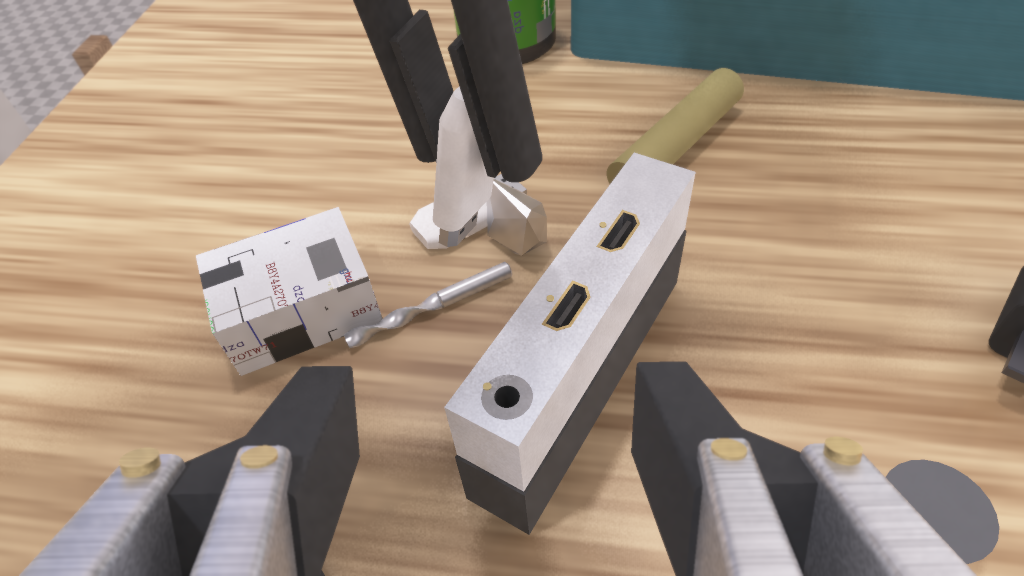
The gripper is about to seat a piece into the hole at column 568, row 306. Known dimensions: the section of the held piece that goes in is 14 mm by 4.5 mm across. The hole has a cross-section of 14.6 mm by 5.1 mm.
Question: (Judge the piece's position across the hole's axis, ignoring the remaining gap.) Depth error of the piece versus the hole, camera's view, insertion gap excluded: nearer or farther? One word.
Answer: farther
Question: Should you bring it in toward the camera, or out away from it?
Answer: In toward the camera
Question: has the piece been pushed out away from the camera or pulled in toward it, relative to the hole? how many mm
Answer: pushed out away from the camera, 26 mm
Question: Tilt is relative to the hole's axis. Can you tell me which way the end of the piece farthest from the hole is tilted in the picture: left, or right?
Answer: Right
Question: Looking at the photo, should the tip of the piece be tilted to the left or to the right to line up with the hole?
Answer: To the right.
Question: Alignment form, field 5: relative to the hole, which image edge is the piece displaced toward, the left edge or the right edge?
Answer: Left edge
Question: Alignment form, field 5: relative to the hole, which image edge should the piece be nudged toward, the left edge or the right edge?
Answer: Right edge
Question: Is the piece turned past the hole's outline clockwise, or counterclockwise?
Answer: counterclockwise
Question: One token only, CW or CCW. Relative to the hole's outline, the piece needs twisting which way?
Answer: CW
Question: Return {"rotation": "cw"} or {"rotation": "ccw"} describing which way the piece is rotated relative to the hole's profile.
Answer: {"rotation": "ccw"}
